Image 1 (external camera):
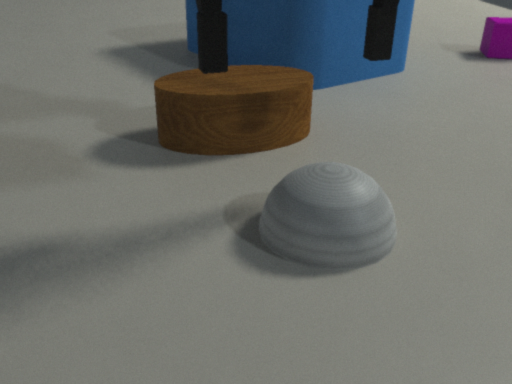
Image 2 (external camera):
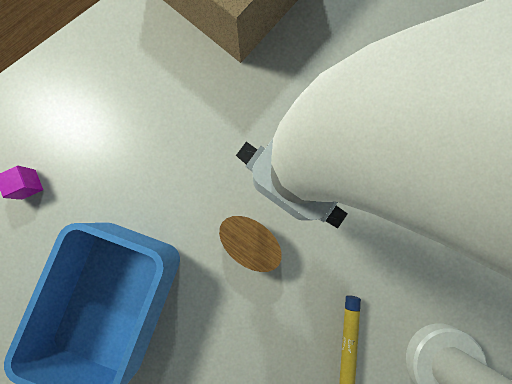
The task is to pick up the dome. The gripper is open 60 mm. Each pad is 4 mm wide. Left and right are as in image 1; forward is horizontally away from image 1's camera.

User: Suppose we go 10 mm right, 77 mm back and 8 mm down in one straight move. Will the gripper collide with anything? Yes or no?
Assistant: No
